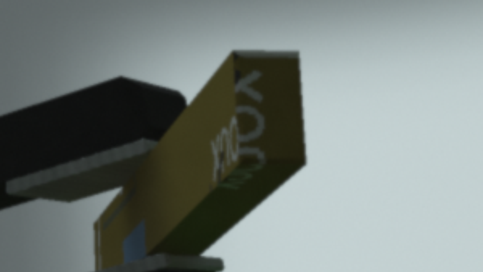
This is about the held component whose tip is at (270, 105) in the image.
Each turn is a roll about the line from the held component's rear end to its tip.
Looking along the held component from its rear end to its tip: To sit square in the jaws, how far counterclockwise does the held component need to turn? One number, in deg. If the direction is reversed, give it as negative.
-8

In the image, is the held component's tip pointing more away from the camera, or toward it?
Toward

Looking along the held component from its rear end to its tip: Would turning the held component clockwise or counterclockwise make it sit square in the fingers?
Clockwise

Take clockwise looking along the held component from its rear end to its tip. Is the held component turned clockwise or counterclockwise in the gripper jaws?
Counterclockwise
